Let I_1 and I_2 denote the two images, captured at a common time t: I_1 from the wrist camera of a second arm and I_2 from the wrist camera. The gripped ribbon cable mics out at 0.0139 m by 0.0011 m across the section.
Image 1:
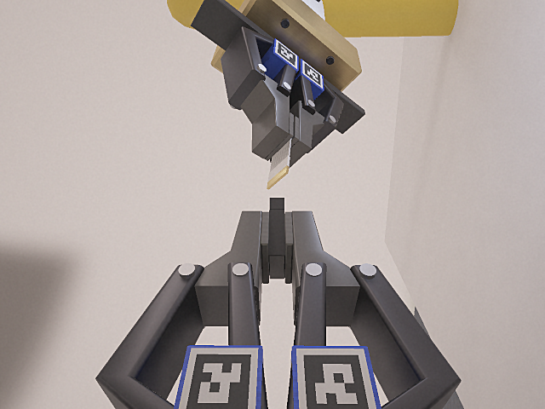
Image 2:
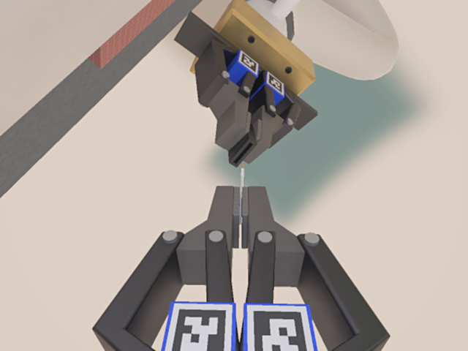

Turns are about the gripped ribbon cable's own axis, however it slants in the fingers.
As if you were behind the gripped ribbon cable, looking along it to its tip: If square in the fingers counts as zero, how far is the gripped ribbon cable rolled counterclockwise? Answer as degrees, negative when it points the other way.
0

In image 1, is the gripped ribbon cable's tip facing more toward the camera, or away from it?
Toward
